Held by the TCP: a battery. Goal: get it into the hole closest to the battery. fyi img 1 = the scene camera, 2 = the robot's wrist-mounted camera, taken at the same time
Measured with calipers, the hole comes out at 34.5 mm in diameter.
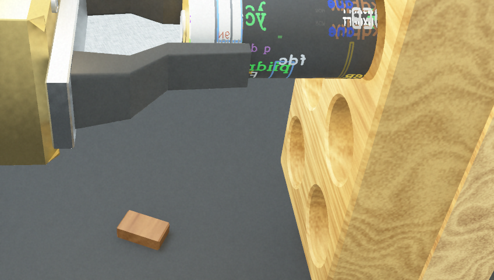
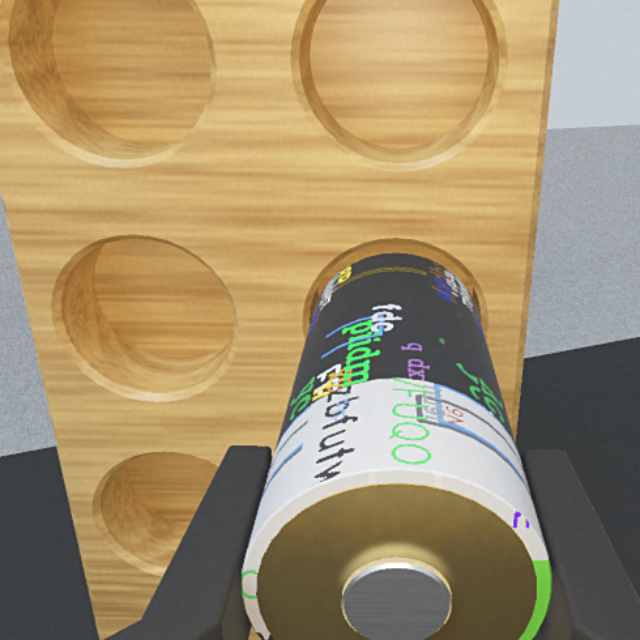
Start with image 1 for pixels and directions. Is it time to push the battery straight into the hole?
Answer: Yes. It's lined up and straight, so push it straight in.

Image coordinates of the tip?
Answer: (360, 31)

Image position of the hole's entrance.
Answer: (365, 30)

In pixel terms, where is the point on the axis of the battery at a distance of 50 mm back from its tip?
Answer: (218, 28)

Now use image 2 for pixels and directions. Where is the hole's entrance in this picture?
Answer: (395, 326)

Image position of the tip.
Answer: (395, 330)

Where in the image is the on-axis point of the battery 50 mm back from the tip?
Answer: (396, 519)

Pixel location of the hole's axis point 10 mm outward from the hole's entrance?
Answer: (395, 350)

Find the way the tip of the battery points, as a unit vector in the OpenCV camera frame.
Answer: [0.00, -0.36, 0.93]

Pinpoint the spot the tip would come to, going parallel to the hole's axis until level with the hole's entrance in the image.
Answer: (395, 326)

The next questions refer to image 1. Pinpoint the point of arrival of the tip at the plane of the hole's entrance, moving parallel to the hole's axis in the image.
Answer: (365, 31)
